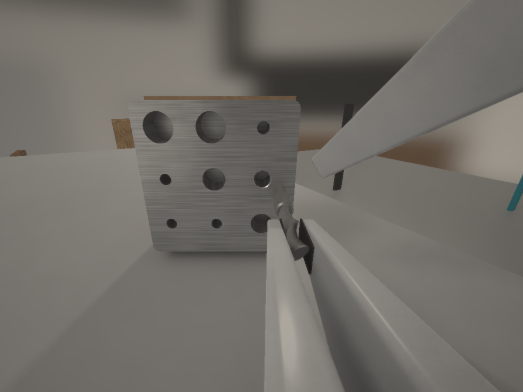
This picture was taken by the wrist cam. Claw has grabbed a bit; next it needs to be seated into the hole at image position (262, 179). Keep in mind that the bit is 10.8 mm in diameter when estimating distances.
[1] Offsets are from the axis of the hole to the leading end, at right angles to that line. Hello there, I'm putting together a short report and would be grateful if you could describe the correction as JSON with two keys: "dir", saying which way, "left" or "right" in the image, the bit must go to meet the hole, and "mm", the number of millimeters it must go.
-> {"dir": "left", "mm": 9}
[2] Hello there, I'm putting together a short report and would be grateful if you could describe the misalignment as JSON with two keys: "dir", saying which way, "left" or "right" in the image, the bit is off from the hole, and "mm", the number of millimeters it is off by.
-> {"dir": "right", "mm": 9}
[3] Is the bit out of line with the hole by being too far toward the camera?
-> No
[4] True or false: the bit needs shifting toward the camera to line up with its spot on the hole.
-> True
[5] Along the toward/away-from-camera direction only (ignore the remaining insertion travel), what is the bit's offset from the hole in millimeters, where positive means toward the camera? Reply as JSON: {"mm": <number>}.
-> {"mm": -10}
